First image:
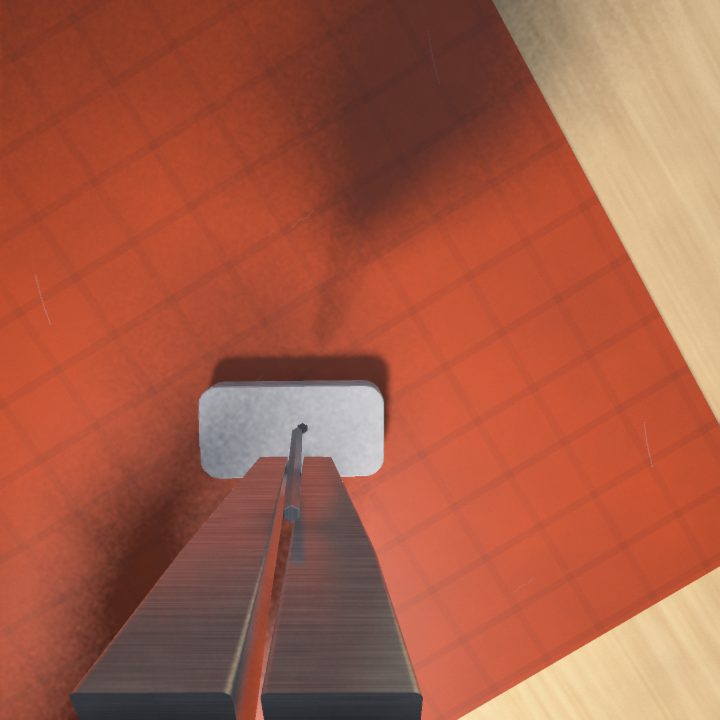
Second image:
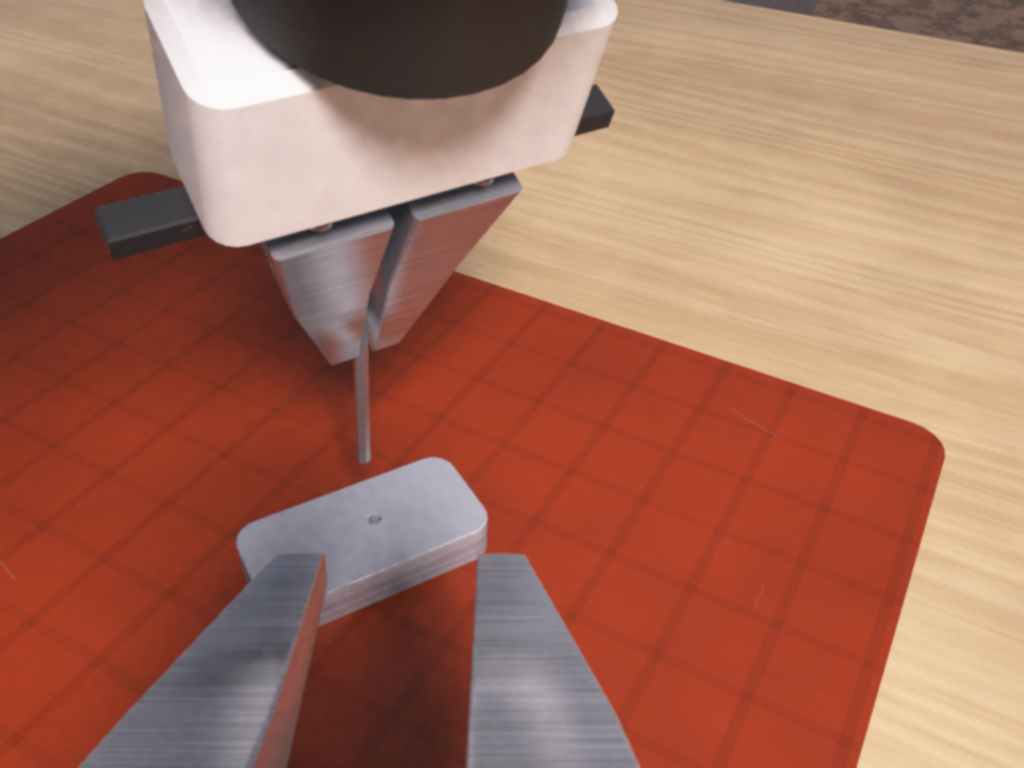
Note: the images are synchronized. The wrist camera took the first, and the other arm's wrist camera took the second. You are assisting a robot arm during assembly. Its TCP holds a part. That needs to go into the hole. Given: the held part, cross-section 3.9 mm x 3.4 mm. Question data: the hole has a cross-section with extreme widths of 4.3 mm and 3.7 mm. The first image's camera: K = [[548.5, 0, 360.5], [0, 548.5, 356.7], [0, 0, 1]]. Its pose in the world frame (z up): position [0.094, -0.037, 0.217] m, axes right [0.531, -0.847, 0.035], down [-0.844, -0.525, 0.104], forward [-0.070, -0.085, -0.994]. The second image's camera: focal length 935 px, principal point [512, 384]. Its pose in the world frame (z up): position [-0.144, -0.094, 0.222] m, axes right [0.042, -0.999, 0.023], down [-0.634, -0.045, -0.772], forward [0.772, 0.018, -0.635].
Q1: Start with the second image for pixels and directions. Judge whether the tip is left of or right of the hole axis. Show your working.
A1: Tip at [363, 459], hole at [374, 518]
Gap along the axis ≈ 21.4 mm
Pushed straight in, it lands at [369, 511]
Its miss has a component of 4.5 px left
Scale that way ≈ 3.38 px/mm
Offset = 4.5 / 3.38 = 1.3 mm
=> Left
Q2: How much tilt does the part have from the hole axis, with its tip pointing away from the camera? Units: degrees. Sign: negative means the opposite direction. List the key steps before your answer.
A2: If it were straight, the part would be seen about 46° from end-on
It's seen about 48° from end-on
Its tail end leans 48 - 46 = 2° away from the camera, so its tip points towards the camera
=> -2
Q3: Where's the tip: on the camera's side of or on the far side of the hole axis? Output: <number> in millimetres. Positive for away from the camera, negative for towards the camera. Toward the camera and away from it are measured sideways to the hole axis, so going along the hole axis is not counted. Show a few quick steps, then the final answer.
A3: The second image: tip at [363, 459], hole at [374, 518]
The first image: tip at [297, 432], hole at [302, 428]
Let g be the gap along the axis, d the offset away from the second image's camera, and s the offset to the right in the second image
s ≈ -1.3 mm
In the second image it looks 16.9 mm out along the axis: 0.68 g + 0.73 d = 16.9
In the first image it looks 1.9 mm out along the axis: 0.24 g - 0.97 d + 0.02 s = 1.9
Solving: g = 21.3 mm, d = 3.3 mm
=> 3.3
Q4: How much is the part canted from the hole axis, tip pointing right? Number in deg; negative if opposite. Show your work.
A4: Tip at [363, 459]
30 mm back along its center line: [361, 376]
If it were straight, that would be at [354, 378]
The difference has a component of 6.8 px right
At about 3.8 px/mm, that's 6.8 / 3.8 = 1.8 mm
Its tail end leans asin(1.8 / 30) = 3° that way, so its tip points left
=> -3
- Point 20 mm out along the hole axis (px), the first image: [298, 442]
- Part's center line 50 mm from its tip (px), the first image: [293, 480]
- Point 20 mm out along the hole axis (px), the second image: [369, 470]
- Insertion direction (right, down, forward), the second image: [-0.02, 0.77, 0.64]
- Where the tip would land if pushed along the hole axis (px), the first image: [301, 419]
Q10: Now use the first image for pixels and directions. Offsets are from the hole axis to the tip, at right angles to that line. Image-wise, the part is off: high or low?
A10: High
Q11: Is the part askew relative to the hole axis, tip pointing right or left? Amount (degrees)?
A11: Left, 4°
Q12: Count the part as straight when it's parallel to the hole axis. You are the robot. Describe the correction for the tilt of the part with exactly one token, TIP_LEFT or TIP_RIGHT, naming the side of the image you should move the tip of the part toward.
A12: TIP_RIGHT
